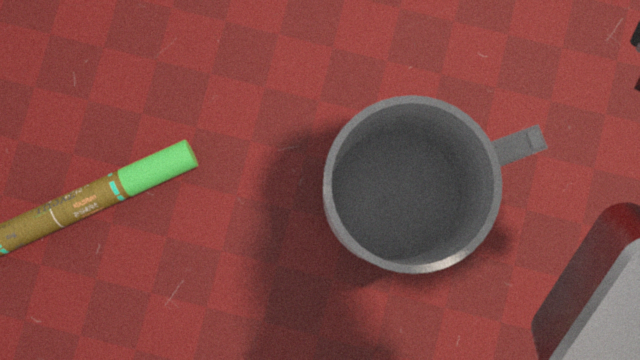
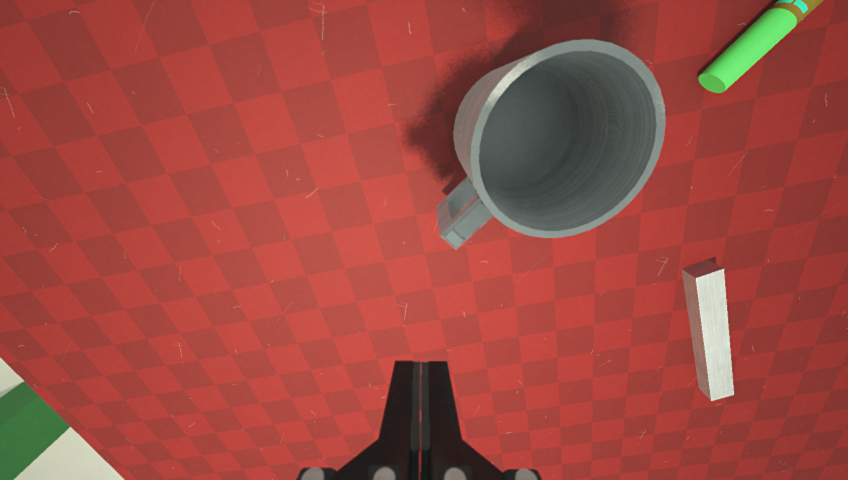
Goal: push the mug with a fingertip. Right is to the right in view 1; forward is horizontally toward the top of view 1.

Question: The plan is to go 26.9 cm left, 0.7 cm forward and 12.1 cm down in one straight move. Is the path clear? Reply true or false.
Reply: true
